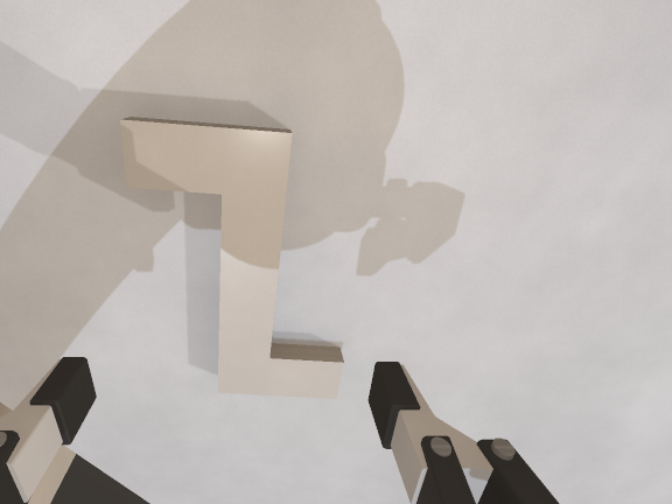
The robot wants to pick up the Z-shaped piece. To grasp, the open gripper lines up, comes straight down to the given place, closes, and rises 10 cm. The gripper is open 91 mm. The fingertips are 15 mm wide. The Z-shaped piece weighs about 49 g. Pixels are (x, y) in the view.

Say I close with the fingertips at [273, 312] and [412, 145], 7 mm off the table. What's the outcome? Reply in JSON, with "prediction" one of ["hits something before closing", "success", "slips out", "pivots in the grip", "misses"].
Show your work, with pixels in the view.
Way in: a finger hits the Z-shaped piece at [273, 317].
Answer: {"prediction": "hits something before closing"}
